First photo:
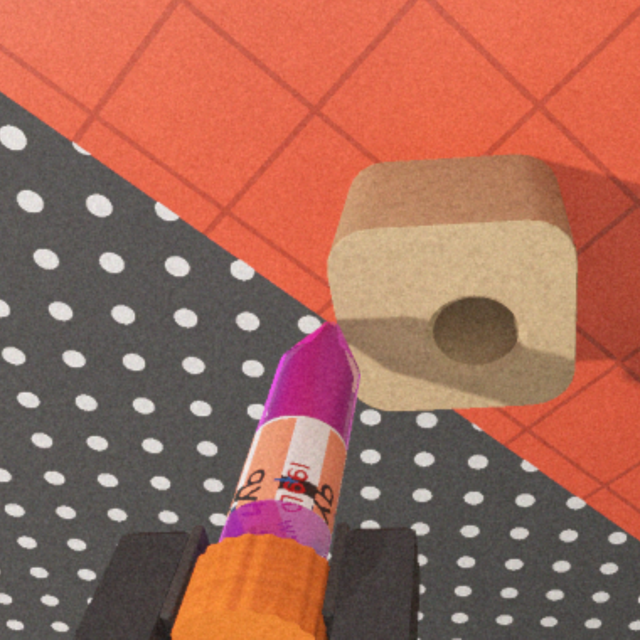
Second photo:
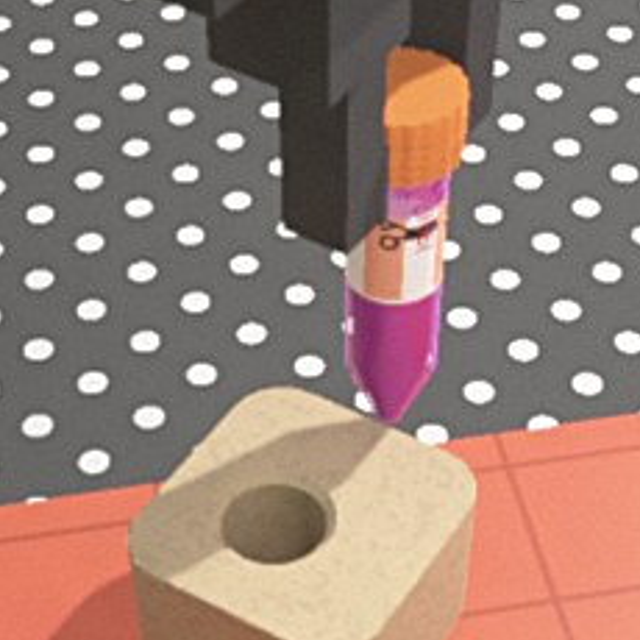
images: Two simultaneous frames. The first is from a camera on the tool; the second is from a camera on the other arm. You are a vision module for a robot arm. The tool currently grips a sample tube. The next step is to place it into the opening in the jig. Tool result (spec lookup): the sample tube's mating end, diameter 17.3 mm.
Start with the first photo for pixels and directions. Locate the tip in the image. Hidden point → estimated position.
(331, 328)

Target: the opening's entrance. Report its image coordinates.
(476, 336)

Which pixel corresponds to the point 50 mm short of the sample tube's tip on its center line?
(283, 511)

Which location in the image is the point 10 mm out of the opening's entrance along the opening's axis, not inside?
(477, 365)

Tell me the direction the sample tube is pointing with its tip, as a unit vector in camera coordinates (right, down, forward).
[0.00, -0.51, 0.86]

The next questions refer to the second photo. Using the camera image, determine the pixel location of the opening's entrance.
(273, 517)

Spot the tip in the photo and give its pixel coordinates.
(387, 416)

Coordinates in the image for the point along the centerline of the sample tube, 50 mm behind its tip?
(396, 208)

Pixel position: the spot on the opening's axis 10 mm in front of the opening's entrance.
(272, 481)

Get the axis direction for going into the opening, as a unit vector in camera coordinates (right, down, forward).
[0.01, 0.60, 0.80]

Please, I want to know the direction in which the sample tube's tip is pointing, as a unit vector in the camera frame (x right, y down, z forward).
[0.01, 0.60, 0.80]

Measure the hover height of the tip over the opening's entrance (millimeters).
1.2 mm

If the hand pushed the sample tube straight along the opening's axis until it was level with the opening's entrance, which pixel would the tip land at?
(387, 420)

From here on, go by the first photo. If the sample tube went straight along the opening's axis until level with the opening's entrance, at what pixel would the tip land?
(331, 325)

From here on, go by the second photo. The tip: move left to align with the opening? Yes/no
yes

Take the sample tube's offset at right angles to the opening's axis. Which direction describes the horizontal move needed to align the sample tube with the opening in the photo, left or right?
Left

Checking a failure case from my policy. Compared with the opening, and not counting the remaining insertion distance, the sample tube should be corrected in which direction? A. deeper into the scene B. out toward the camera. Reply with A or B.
B

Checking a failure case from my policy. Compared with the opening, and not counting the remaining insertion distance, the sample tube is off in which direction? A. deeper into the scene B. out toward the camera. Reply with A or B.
A
